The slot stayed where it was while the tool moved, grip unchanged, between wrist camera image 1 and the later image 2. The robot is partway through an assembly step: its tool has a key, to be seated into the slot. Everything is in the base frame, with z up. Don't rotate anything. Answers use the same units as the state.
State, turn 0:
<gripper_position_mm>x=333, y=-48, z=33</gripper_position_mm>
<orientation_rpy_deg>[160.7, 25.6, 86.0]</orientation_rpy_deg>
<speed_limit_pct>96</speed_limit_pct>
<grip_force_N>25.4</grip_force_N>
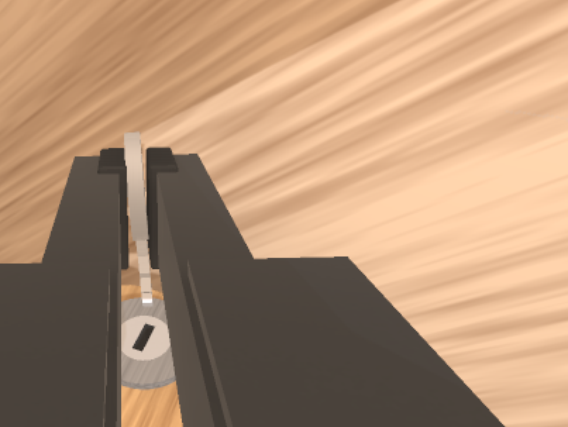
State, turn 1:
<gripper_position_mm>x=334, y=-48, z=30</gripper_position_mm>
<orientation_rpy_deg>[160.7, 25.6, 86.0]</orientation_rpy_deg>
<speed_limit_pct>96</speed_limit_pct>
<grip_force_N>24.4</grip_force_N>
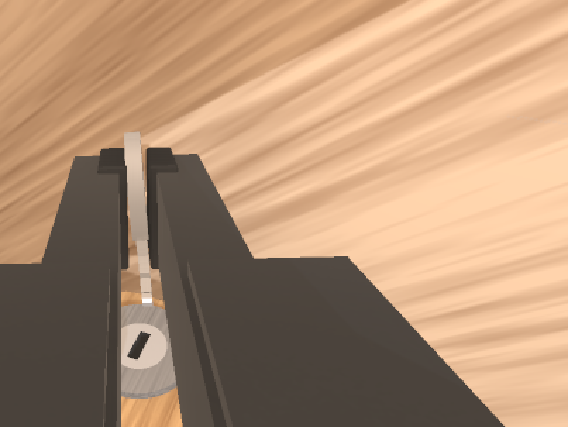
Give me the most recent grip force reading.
24.4 N
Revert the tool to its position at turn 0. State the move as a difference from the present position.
x=-1, y=0, z=3
